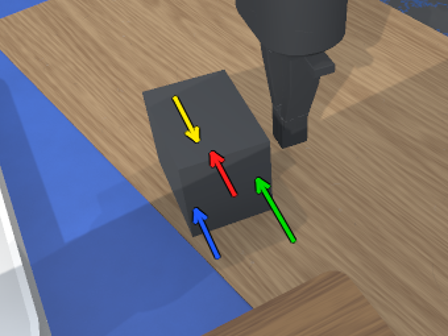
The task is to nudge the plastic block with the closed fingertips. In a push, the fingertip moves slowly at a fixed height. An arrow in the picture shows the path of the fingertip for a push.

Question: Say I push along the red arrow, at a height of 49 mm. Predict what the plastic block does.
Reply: It slides along with almost no turn.
